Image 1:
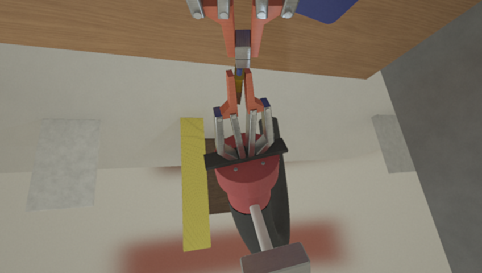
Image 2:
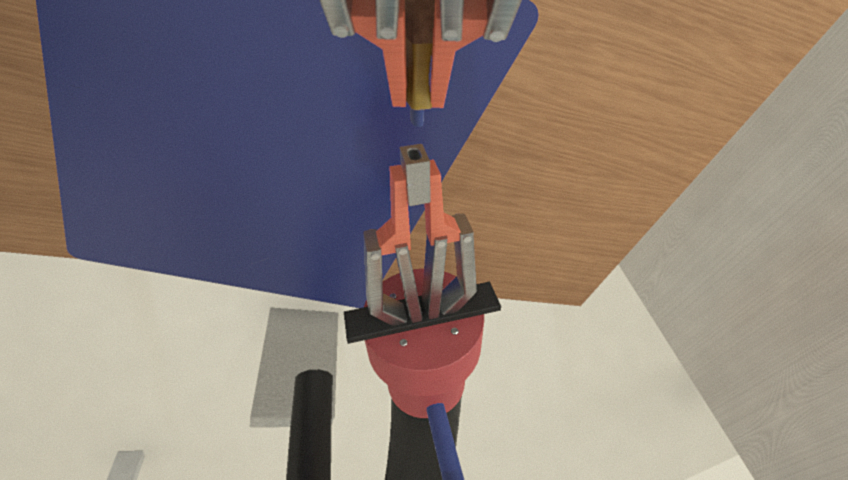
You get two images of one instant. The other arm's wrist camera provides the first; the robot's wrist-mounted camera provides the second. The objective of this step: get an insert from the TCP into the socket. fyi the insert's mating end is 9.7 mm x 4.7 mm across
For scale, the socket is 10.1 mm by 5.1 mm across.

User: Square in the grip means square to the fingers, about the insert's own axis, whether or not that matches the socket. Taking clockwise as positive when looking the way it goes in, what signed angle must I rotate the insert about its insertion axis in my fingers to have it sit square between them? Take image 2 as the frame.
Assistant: 17°
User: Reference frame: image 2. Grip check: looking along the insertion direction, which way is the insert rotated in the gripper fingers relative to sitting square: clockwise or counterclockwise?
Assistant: Counterclockwise
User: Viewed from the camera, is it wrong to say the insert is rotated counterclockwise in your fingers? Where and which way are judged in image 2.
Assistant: No
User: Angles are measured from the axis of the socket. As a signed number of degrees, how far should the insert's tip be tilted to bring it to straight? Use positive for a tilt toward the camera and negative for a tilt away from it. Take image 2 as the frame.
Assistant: -3°
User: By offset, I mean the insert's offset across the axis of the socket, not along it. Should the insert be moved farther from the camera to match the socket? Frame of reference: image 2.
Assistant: No
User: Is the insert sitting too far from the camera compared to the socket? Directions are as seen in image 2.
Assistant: Yes
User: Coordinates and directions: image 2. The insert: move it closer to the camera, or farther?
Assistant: Closer
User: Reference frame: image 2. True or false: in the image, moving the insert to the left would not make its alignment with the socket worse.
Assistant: True
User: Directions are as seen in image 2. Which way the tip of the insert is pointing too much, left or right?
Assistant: It points too much to the left.
